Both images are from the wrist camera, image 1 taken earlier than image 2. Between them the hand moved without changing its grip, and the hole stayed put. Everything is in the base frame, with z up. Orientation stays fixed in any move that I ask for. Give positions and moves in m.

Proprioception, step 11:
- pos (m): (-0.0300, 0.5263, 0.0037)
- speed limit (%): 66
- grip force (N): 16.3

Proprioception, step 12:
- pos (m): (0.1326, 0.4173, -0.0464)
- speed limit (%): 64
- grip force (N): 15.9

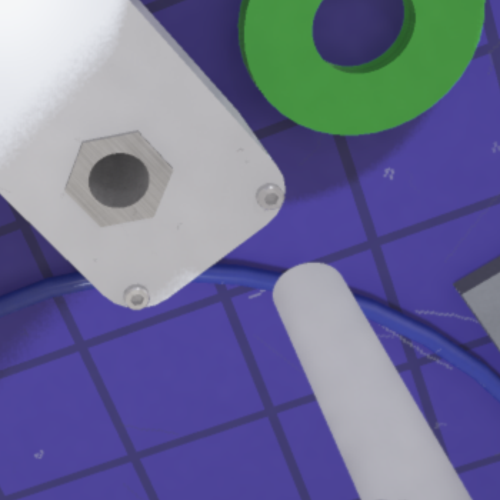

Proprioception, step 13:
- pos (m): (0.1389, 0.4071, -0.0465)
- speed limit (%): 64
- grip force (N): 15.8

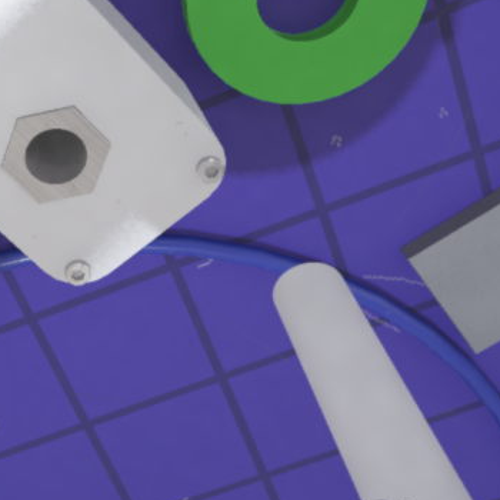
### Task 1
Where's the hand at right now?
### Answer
(0.1389, 0.4071, -0.0465)
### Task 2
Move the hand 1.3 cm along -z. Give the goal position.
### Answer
(0.1389, 0.4071, -0.0595)
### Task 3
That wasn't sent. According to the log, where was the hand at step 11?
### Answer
(-0.0300, 0.5263, 0.0037)
